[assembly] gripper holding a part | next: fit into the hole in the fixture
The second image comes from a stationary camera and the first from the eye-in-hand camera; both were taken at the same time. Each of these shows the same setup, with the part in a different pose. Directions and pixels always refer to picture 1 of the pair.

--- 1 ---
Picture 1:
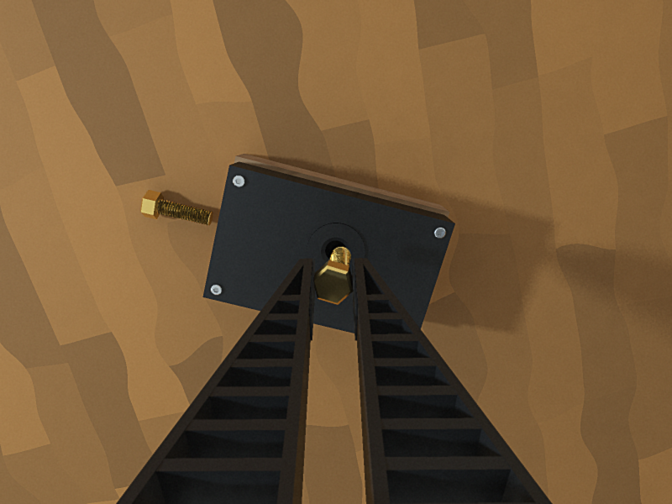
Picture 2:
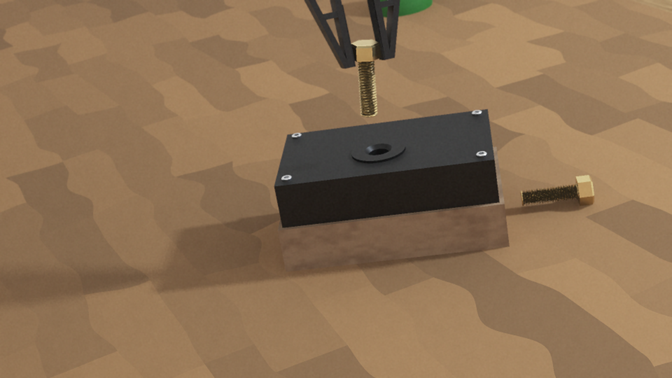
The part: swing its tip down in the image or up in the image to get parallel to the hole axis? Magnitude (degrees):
2° down

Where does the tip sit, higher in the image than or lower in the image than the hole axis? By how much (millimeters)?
3 mm higher

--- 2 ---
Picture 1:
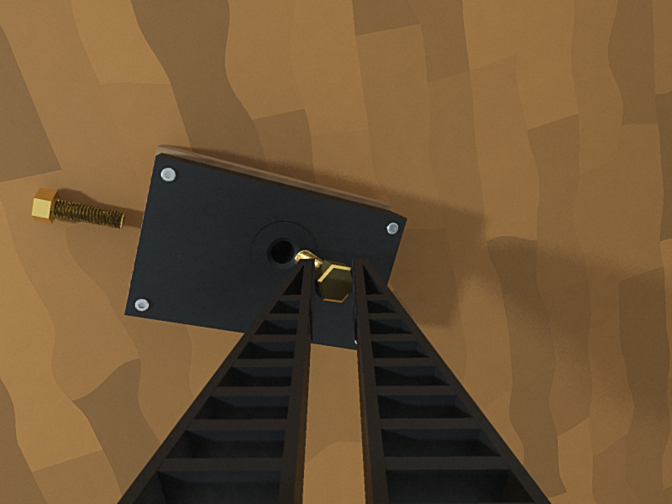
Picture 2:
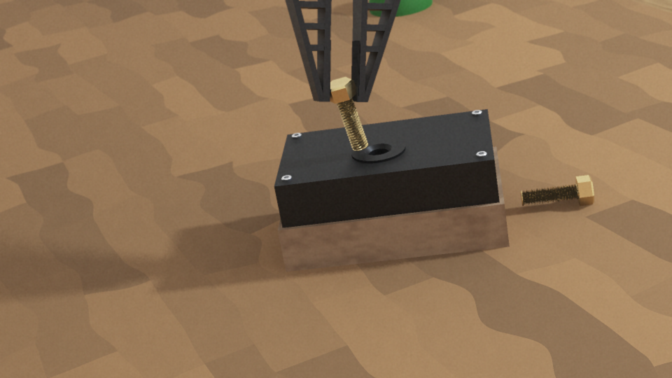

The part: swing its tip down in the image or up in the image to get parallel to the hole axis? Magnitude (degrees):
0°

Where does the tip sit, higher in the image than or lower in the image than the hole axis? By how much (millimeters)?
3 mm lower

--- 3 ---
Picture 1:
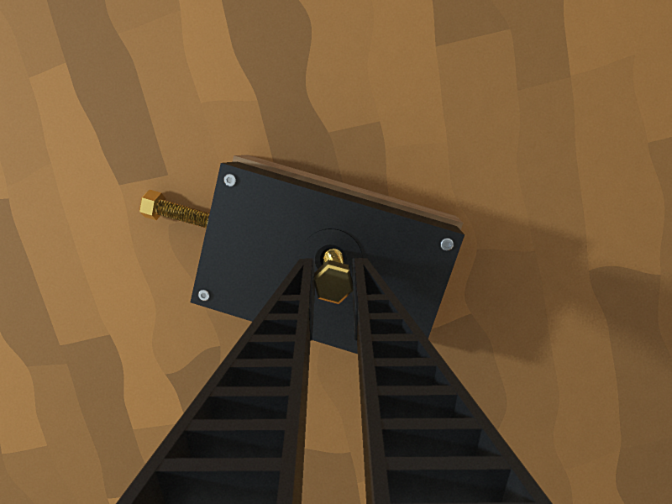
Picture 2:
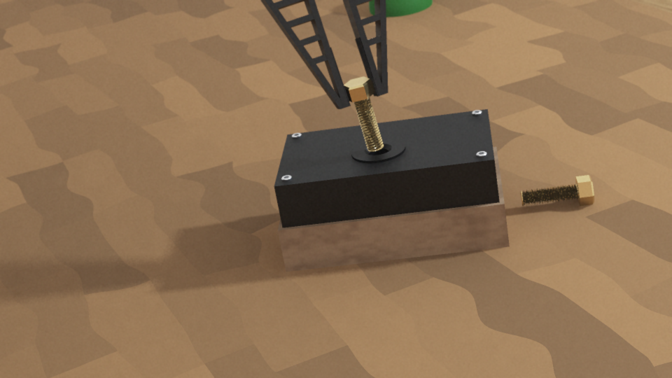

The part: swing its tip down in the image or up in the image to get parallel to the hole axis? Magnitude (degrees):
2° down

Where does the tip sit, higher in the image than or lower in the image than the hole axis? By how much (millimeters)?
1 mm higher
